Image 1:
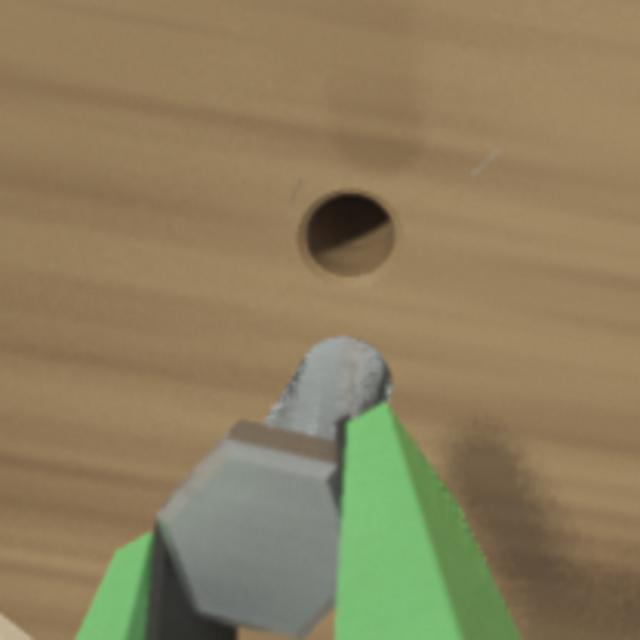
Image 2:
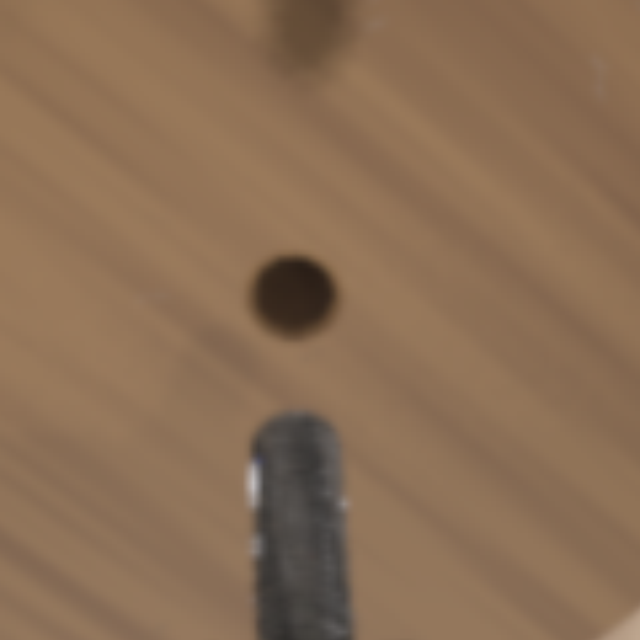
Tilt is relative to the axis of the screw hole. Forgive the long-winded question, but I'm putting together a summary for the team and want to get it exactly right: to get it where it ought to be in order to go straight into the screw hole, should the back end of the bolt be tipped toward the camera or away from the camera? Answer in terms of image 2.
Toward

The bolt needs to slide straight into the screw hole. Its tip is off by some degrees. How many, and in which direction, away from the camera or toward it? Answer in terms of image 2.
12 degrees, toward the camera.

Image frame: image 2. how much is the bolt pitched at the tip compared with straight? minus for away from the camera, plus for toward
+12°
